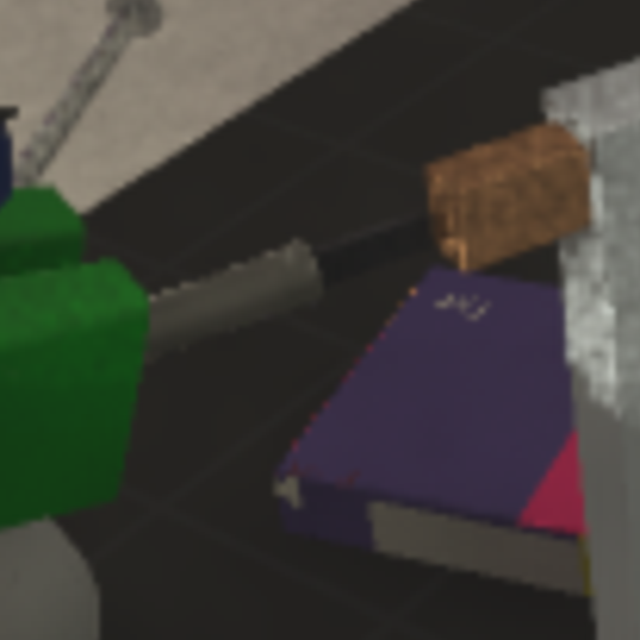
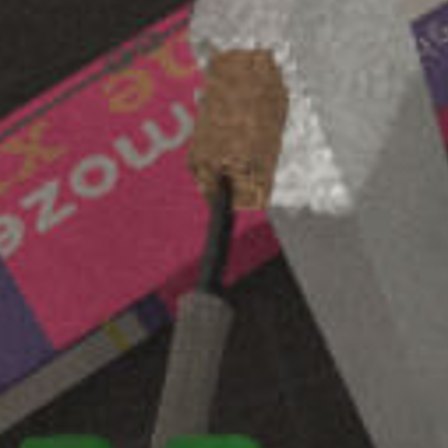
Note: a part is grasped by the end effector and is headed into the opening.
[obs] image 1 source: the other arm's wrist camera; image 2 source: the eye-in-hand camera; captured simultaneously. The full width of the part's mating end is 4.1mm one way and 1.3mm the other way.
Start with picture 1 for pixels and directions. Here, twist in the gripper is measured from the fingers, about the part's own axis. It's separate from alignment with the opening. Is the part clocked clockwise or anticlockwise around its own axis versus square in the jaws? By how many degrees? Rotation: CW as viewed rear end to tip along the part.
Unclear from this view: somewhere between 19° clockwise and 13° anticlockwise. I'd look again from closer, or from another side.

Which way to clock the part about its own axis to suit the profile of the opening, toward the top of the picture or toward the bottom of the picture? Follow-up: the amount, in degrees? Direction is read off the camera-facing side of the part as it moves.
Unclear from this view: somewhere between 12° up and 19° down. A closer look or another angle would help.

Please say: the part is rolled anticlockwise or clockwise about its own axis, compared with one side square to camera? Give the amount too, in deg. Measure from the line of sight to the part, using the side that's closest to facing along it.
Hard to tell from this view: somewhere between 69° clockwise and 3° anticlockwise. I'd look again from closer, or from another side.

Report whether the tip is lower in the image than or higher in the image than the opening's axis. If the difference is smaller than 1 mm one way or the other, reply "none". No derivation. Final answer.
none

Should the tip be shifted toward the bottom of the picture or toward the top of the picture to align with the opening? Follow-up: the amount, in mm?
0.2 mm up
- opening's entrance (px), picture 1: [443, 220]
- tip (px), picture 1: [427, 228]
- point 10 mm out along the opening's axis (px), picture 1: [355, 251]
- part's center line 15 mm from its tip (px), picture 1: [293, 276]
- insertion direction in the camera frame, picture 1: [0.88, -0.29, 0.38]
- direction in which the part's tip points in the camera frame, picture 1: [0.88, -0.29, 0.38]
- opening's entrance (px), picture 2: [227, 187]
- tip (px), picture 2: [226, 203]
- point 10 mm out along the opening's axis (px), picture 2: [210, 265]
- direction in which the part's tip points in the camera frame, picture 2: [0.10, -0.90, 0.42]
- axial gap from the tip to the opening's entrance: 2.0 mm
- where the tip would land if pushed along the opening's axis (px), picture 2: [229, 188]
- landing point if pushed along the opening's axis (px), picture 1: [444, 222]

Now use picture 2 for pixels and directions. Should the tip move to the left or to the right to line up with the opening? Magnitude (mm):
0.2 mm left
